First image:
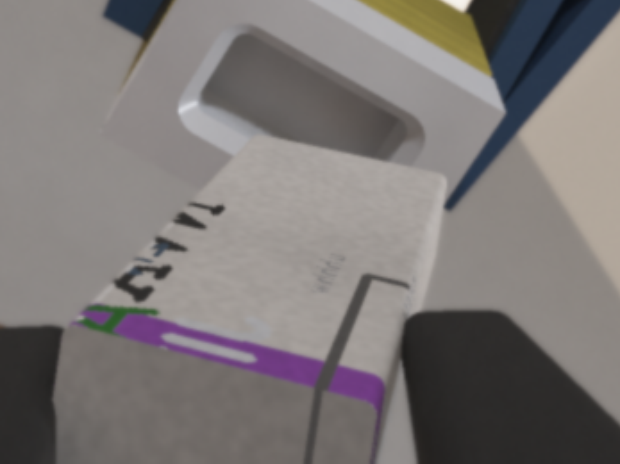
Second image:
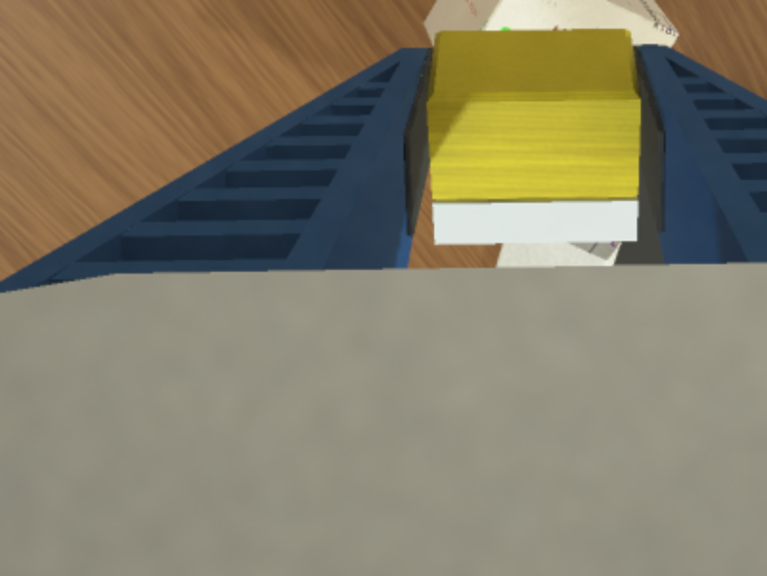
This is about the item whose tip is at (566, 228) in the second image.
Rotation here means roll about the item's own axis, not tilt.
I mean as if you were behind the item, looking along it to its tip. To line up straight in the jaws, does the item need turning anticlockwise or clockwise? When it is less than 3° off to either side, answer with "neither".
anticlockwise
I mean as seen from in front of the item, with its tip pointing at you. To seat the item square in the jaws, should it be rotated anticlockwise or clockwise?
clockwise
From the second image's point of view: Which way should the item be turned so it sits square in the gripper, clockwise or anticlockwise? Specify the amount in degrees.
clockwise, 10°
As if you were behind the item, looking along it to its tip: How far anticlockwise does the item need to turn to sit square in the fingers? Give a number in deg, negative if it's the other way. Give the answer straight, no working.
10
